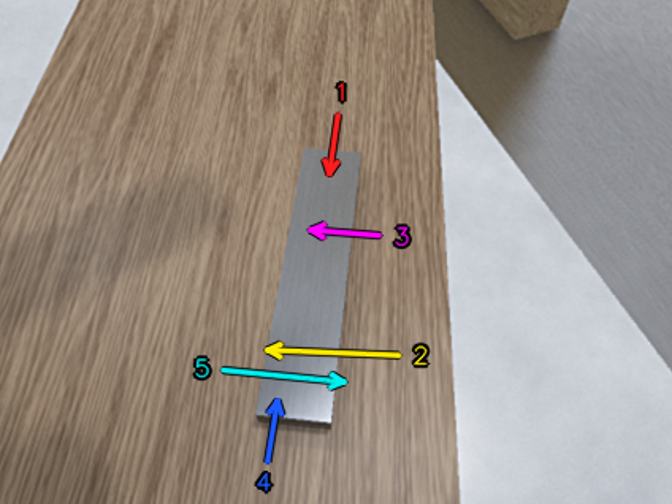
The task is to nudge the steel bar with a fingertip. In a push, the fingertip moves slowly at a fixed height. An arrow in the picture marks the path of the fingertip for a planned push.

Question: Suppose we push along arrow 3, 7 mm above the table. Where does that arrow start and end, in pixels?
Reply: From (379, 235) to (311, 230)

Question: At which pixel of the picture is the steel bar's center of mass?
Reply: (315, 271)

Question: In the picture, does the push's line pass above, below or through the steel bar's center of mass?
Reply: Above it

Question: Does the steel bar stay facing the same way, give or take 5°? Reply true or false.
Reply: false
